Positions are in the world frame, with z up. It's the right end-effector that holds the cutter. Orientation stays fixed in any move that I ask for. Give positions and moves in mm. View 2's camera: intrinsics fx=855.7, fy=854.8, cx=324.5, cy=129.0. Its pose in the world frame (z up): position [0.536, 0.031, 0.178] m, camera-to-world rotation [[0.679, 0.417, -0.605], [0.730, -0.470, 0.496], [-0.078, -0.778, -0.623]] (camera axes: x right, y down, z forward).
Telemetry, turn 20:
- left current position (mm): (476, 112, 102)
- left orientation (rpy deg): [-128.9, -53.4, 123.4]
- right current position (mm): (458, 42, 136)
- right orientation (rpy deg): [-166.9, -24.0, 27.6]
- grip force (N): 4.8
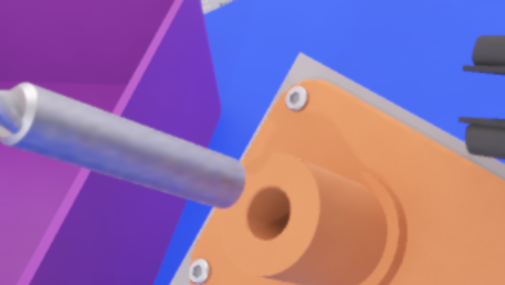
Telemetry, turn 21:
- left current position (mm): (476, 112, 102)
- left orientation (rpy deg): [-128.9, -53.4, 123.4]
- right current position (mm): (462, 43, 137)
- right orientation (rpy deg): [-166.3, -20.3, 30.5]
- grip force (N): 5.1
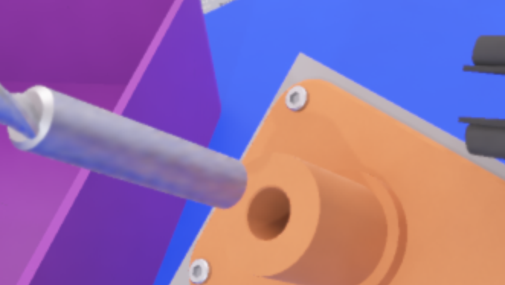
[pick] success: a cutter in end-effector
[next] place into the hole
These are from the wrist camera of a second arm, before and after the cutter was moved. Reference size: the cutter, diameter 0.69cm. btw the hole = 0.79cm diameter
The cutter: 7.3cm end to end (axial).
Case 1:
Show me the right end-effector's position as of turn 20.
(458, 42, 136)
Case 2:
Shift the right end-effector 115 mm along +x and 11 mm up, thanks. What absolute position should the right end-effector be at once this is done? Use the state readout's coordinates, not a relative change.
(577, 43, 148)
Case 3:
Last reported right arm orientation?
[-166.3, -20.3, 30.5]
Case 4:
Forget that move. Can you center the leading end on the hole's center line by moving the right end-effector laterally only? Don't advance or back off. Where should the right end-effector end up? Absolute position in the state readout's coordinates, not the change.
(461, 41, 135)
